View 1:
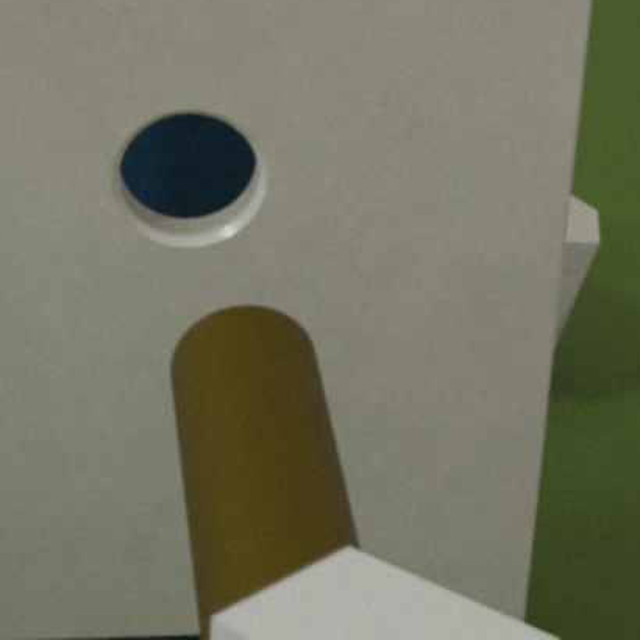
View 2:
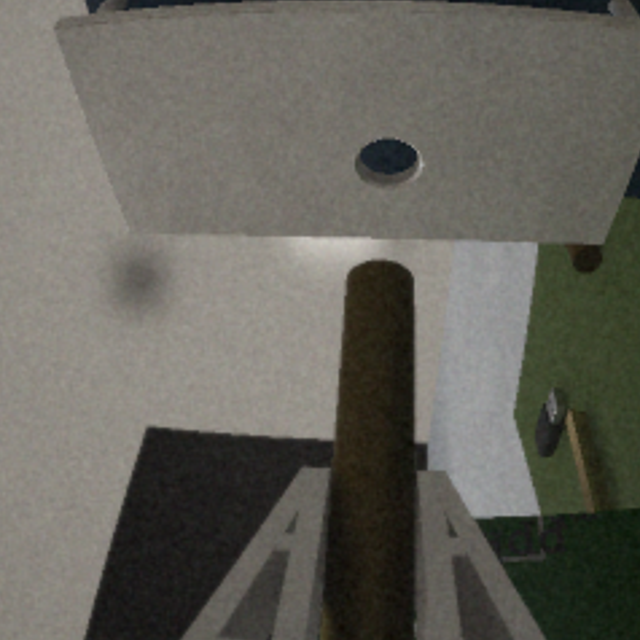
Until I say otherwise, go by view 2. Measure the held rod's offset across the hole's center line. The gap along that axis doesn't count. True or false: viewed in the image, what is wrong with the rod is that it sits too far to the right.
False
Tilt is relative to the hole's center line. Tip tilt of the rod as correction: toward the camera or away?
As correction, the tip should be tilted 2.1° toward the camera.
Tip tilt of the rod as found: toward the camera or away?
As found, the tip is tilted 2.1° away from the camera.
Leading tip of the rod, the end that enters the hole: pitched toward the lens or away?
Away
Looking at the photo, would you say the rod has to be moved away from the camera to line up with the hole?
Yes
